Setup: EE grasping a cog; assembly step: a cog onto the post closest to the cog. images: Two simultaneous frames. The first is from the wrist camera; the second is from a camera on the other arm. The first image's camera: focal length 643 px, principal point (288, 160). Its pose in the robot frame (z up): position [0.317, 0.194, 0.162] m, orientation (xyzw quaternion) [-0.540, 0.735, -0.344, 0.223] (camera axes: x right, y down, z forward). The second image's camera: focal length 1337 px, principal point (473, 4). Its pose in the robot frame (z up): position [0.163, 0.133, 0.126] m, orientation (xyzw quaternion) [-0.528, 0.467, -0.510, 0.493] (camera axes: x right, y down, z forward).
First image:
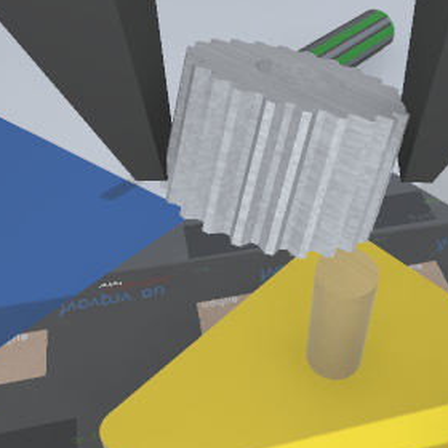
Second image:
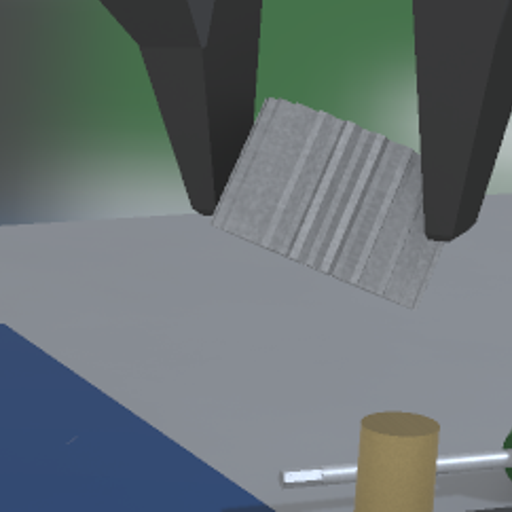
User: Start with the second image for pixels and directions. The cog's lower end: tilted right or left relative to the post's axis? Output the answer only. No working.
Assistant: left
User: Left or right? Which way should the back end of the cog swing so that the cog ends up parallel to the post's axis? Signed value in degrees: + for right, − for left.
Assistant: -18.6
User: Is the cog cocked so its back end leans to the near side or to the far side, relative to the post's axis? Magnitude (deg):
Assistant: far side, 12.5 degrees
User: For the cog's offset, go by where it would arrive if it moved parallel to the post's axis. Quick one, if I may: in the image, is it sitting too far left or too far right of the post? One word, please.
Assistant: left
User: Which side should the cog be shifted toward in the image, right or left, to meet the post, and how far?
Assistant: Right, 17.2 mm
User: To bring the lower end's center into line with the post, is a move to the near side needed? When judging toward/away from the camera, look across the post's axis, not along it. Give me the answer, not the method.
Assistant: yes
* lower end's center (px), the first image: (268, 198)
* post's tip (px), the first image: (347, 271)
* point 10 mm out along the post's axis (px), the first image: (352, 240)
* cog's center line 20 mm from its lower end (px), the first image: (295, 96)
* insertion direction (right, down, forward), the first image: [-0.04, 0.75, 0.66]
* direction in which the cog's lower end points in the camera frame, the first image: [-0.24, 0.90, 0.37]
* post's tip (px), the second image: (400, 423)
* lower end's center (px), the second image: (313, 267)
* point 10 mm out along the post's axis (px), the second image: (405, 365)
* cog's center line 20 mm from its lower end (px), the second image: (358, 161)
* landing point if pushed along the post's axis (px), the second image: (301, 410)
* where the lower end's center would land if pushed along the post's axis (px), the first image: (265, 283)
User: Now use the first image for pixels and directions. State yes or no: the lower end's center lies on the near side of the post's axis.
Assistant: yes
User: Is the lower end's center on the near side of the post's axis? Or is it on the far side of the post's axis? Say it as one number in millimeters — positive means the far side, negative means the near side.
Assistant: -5.4
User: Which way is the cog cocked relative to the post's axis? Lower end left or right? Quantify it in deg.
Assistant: left, 9.7 degrees
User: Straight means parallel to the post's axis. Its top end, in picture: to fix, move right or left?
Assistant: left
